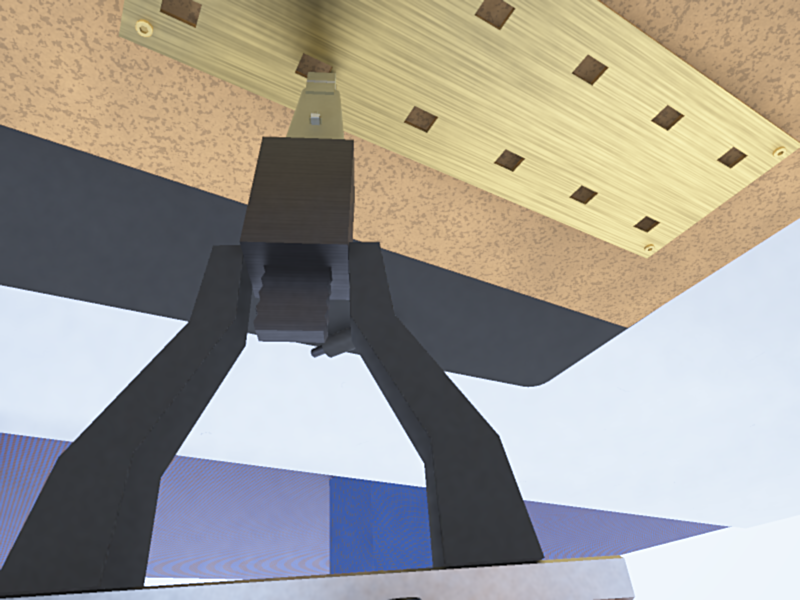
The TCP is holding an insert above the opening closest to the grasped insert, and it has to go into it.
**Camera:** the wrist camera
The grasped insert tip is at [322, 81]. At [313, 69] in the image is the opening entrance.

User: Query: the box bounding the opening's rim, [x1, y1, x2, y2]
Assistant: [294, 52, 332, 86]

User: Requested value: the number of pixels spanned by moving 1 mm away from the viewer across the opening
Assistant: 3.3

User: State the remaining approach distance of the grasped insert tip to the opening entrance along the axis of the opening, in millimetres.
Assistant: 0.4 mm

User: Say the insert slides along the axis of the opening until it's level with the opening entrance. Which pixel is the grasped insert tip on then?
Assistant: [322, 80]

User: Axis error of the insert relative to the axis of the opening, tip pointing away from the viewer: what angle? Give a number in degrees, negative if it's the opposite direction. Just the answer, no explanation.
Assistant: -1

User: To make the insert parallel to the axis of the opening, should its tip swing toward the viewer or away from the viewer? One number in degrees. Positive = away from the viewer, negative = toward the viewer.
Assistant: 1

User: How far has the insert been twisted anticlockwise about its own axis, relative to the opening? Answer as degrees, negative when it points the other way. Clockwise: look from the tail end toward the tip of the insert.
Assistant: 27

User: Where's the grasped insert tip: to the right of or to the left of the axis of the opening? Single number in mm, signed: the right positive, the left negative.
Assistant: 2.6

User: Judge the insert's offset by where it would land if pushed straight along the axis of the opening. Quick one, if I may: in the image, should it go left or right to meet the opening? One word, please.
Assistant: left

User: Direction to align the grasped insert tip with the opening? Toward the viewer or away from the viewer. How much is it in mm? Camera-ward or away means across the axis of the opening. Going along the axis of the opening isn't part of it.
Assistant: toward, 3.0 mm

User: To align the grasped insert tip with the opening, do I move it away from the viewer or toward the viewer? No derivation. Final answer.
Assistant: toward

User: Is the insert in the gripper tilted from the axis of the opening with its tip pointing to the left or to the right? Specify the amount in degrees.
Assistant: right, 4°

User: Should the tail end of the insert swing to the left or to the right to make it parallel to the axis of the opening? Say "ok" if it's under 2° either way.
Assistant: right
